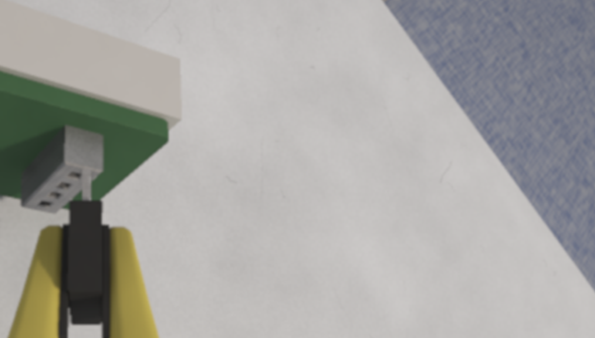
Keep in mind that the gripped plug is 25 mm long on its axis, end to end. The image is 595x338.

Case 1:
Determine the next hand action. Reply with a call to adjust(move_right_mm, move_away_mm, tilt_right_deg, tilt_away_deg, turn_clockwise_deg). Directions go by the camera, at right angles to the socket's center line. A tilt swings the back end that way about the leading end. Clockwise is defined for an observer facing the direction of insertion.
adjust(-5.4, 8.0, 0, 0, 26)
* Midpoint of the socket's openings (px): (59, 190)
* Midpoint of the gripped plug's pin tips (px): (86, 188)
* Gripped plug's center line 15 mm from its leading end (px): (86, 259)
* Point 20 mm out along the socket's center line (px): (57, 281)
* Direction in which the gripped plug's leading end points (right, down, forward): [-0.02, -0.95, 0.31]
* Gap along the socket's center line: 3.2 mm
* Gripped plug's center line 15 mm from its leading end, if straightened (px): (86, 259)
